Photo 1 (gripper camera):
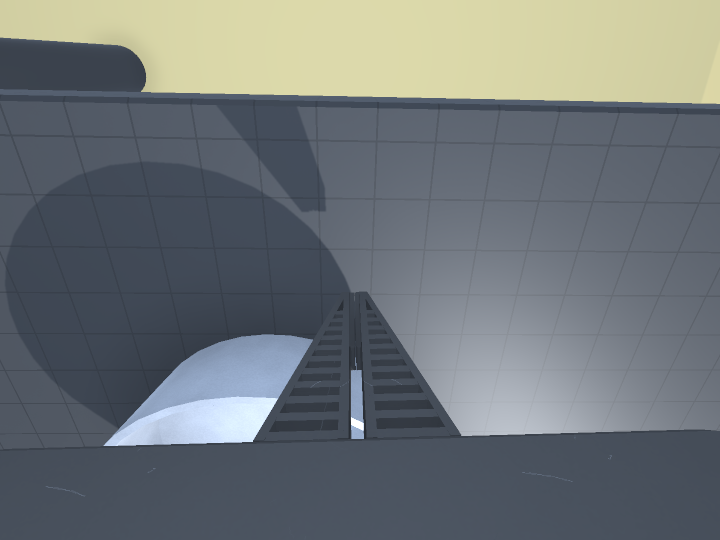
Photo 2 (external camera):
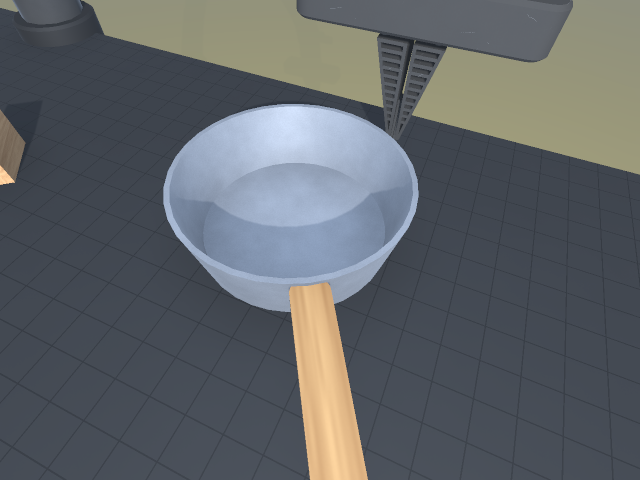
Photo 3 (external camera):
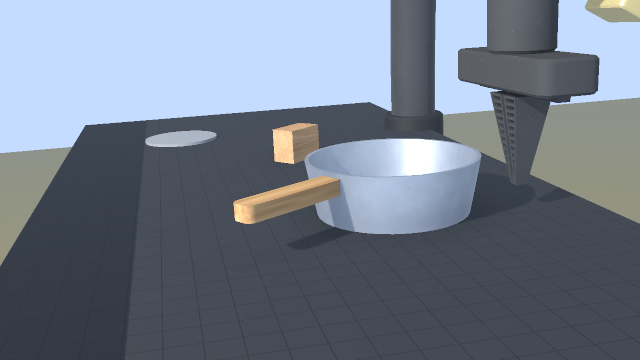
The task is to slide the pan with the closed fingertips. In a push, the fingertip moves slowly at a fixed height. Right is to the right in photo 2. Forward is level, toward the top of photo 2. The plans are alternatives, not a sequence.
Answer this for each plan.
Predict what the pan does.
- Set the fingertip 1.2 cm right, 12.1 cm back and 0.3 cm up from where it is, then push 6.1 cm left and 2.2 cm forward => It slides along with almost no turn.
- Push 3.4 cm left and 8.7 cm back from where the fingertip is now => It slides, and turns clockwise by about 20° (seen from above).
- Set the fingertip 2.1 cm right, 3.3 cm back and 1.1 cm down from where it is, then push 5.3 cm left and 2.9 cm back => It slides along with almost no turn.
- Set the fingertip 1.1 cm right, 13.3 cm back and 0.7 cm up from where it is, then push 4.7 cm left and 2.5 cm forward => It slides along with almost no turn.
